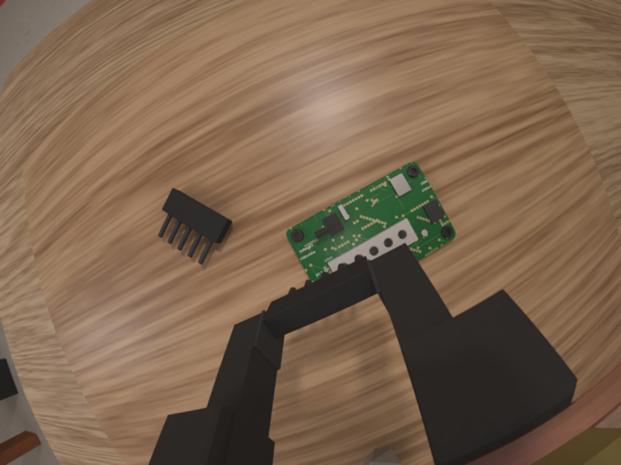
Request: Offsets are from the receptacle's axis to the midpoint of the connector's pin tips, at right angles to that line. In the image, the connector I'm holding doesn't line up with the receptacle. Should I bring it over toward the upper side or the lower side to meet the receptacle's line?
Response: upper
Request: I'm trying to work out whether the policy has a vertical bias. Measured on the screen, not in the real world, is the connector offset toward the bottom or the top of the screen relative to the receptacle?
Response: Bottom
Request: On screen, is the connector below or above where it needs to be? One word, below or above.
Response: below
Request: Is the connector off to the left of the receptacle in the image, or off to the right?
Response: It's off to the left.
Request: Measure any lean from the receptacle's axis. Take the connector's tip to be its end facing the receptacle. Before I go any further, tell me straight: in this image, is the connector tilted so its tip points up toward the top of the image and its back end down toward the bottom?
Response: Yes
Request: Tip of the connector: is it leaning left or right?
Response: Right.
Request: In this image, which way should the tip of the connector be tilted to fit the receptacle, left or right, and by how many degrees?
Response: Left, 3 degrees
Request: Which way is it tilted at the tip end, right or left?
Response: right
